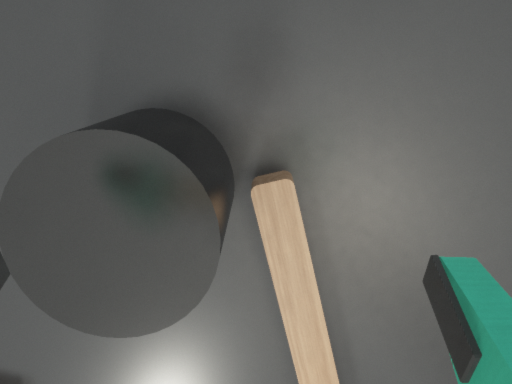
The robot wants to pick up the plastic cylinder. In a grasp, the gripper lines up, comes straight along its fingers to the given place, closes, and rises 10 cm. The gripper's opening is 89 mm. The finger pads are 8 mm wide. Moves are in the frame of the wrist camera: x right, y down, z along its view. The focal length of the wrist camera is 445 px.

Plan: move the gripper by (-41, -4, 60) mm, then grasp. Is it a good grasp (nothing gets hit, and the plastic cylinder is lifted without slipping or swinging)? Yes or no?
Yes

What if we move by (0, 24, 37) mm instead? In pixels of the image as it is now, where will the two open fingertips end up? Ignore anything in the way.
(76, 320) and (377, 326)

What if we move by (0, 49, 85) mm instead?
(123, 349) and (344, 354)
